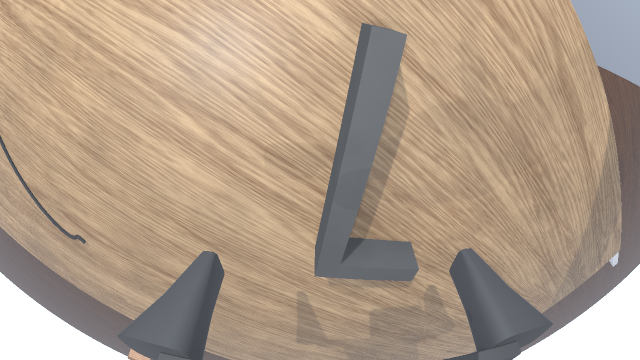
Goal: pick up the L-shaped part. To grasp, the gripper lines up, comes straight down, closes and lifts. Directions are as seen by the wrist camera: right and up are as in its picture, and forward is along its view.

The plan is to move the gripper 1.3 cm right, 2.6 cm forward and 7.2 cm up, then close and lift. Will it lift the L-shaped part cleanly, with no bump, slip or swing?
Yes.
